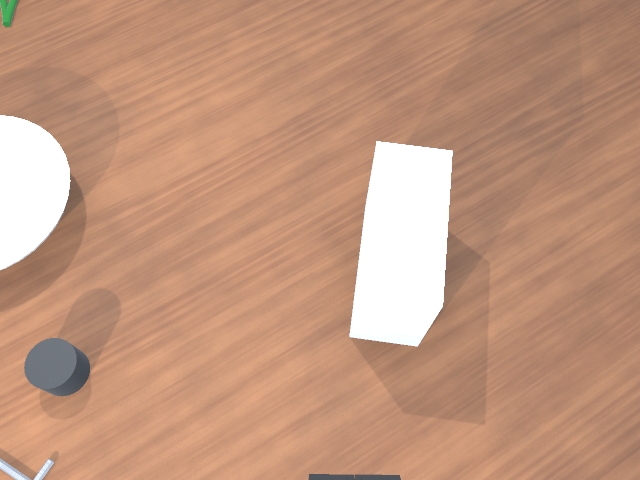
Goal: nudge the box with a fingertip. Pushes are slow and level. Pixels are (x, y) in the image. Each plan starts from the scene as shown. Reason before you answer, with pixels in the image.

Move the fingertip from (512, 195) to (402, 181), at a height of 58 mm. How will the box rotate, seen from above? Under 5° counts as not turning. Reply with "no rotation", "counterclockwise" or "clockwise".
Center of mass: (398, 248)
Looking along the push, its line passes 43 mm right of the center of mass.
Pushing on the right turns it counterclockwise.
Answer: counterclockwise

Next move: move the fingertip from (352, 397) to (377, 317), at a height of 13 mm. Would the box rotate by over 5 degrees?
Center of mass: (398, 248)
The line of the push goes through the center of mass.
That leaves almost no lever to turn it.
Answer: No.
